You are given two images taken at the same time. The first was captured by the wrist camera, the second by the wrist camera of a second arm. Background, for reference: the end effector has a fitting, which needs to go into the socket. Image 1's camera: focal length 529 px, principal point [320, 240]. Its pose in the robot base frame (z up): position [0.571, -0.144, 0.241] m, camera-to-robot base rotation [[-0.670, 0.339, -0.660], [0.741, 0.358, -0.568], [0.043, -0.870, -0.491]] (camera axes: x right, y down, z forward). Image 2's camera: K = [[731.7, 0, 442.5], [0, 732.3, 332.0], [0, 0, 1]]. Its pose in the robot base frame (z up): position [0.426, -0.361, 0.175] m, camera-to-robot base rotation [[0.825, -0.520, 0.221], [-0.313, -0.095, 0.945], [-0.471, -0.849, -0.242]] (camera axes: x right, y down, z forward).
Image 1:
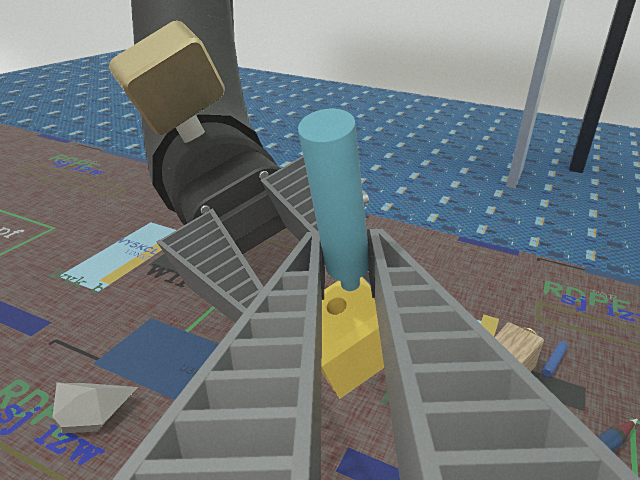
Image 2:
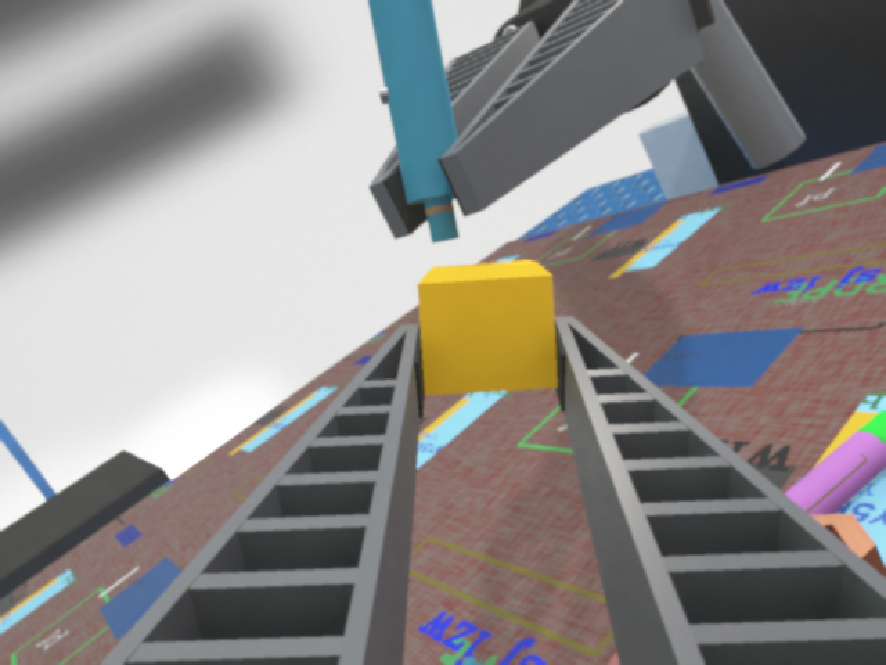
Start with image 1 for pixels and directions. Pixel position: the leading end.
[350, 283]
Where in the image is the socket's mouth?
[336, 305]
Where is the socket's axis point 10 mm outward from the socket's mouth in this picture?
[328, 286]
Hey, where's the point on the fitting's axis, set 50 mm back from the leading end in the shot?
[329, 142]
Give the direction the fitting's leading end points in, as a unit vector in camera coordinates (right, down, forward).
[0.14, 0.69, 0.71]
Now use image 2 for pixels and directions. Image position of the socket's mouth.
[478, 265]
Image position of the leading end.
[445, 240]
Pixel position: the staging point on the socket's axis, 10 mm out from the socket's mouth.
[475, 215]
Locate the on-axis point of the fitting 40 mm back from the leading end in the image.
[407, 39]
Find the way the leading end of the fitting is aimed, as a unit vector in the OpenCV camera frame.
[0.19, 0.98, 0.10]
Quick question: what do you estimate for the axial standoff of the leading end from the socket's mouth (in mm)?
5 mm
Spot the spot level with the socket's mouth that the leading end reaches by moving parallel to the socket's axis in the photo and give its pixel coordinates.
[447, 267]
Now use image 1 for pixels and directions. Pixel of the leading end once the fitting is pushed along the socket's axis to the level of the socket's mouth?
[354, 294]
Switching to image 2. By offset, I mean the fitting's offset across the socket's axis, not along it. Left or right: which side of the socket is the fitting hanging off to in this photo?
left
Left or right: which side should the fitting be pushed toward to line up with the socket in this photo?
right
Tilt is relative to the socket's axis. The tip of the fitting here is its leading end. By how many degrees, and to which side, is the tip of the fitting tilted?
7° to the right
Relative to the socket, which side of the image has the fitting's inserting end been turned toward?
Right
